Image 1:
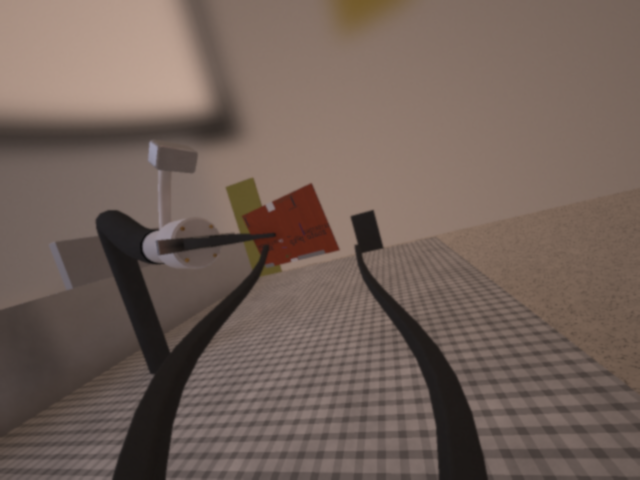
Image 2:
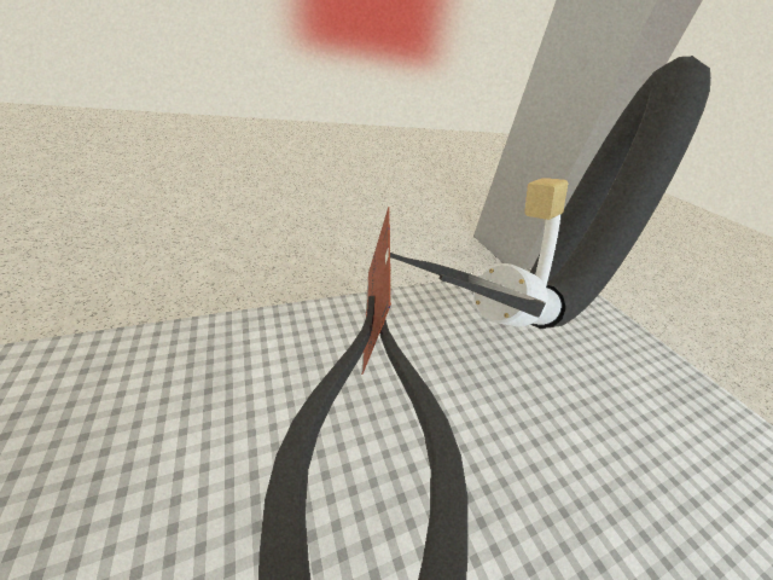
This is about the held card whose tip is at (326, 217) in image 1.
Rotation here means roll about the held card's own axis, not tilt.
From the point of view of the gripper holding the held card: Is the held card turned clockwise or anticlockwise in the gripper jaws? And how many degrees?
Clockwise, 15.4°
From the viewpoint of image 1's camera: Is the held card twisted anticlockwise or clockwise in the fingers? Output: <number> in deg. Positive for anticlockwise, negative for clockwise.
15.4
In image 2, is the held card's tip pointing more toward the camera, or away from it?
Away
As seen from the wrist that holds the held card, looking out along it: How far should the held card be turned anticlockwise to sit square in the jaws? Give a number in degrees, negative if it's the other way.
15.4
